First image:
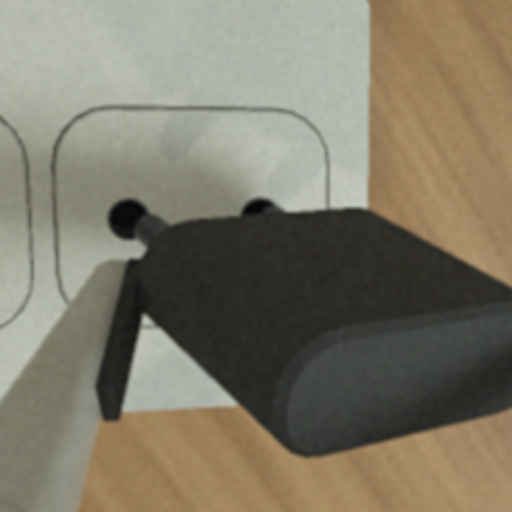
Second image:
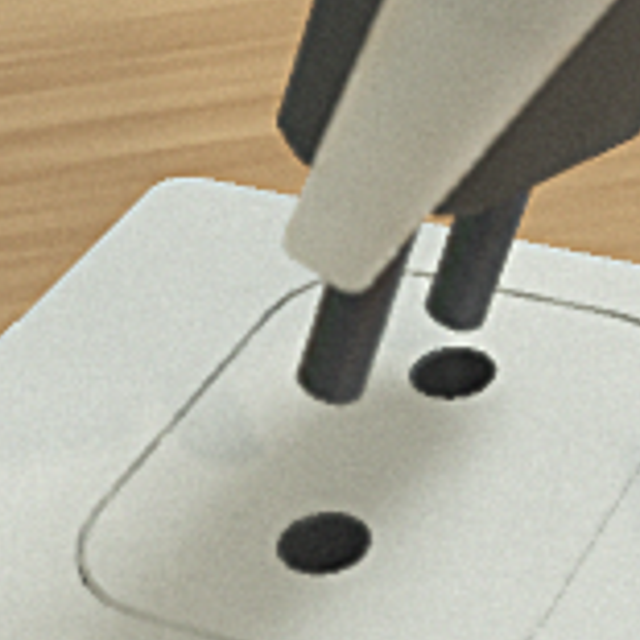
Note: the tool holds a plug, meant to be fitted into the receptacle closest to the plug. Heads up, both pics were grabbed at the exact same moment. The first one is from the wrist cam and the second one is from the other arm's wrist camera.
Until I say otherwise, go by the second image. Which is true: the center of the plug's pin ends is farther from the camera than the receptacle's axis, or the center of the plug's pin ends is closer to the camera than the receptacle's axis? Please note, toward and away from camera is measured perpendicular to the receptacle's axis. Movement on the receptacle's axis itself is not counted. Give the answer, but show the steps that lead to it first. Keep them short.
Tip at (392, 354), receptacle at (391, 454)
Gap along the axis ≈ 7.2 mm
Pushed straight in, it lands at (402, 440)
Its miss has a component of 11.9 px farther from the camera
Scale that way ≈ 9.37 px/mm
Offset = 11.9 / 9.37 = 1.3 mm
=> farther
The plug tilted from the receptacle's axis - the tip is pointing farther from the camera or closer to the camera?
closer
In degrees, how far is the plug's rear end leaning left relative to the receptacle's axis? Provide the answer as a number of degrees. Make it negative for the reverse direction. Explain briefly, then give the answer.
Tip at (392, 354)
10 mm back along its center line: (439, 217)
If it were straight, that would be at (377, 226)
The difference has a component of 63.4 px right
At about 15.88 px/mm, that's 63.4 / 15.88 = 4.0 mm
Its rear end leans asin(4.0 / 10) = 24° that way, so its tip points left
=> -24
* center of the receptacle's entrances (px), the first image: (195, 218)
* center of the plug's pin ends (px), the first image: (211, 223)
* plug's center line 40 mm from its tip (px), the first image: (380, 342)
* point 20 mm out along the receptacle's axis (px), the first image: (211, 231)
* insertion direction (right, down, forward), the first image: [-0.23, -0.17, 0.96]
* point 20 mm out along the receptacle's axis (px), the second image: (360, 200)
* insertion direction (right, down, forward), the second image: [0.09, 0.82, 0.57]
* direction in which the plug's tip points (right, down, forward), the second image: [-0.30, 0.88, 0.36]
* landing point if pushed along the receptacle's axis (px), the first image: (206, 219)
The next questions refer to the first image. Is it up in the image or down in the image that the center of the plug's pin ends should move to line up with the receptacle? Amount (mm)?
up, 0.1 mm
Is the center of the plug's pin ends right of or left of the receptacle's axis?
right
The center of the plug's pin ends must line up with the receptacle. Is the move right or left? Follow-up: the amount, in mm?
left, 1.5 mm
